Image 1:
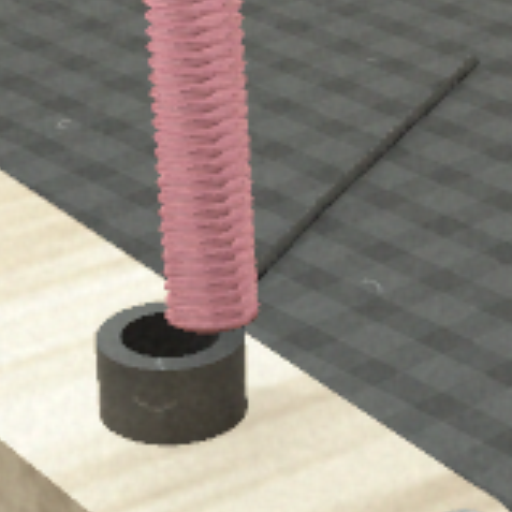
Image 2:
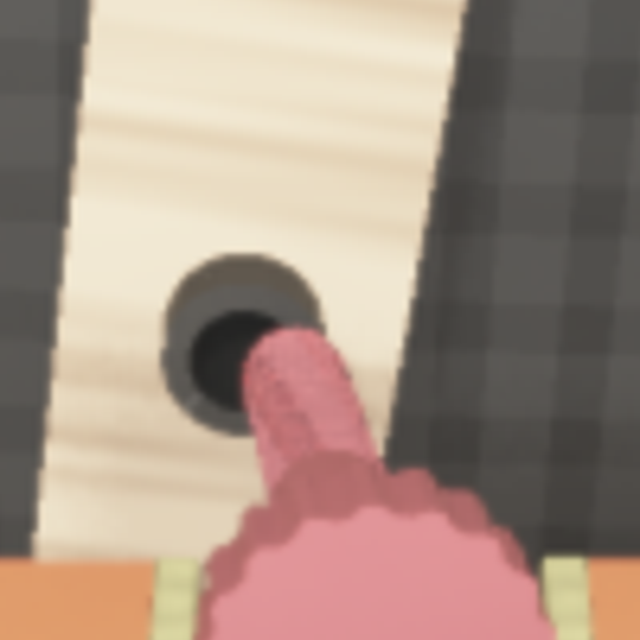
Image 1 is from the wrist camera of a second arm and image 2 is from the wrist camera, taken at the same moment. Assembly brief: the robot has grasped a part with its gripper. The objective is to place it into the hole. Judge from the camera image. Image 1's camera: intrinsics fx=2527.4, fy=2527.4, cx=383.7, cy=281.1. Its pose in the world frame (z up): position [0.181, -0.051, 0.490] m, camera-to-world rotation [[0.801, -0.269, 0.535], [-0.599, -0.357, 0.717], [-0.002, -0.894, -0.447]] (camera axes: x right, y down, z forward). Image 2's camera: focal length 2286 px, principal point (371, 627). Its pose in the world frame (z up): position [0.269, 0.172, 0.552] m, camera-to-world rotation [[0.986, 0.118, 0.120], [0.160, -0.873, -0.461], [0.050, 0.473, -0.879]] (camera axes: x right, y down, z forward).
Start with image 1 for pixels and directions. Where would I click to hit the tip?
(212, 317)

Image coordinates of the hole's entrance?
(170, 334)

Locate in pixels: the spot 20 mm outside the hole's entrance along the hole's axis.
(160, 112)

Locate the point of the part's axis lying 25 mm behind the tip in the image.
(194, 27)

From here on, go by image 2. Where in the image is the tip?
(295, 377)

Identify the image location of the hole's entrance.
(244, 362)

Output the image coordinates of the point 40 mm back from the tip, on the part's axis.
(347, 564)

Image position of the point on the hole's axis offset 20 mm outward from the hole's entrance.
(244, 471)

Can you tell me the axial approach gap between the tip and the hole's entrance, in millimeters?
1 mm

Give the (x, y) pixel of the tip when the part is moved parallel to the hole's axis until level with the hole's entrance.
(295, 374)

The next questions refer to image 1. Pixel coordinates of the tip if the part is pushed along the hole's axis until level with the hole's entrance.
(213, 323)

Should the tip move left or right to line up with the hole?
Left

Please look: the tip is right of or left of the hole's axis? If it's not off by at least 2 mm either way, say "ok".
Right

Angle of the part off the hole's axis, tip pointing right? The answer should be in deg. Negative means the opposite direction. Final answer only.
+1

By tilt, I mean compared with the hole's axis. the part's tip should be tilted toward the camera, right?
no

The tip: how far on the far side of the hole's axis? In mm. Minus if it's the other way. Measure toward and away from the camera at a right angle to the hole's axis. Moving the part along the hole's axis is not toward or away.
+2

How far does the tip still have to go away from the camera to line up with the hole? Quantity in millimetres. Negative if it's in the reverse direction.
-2
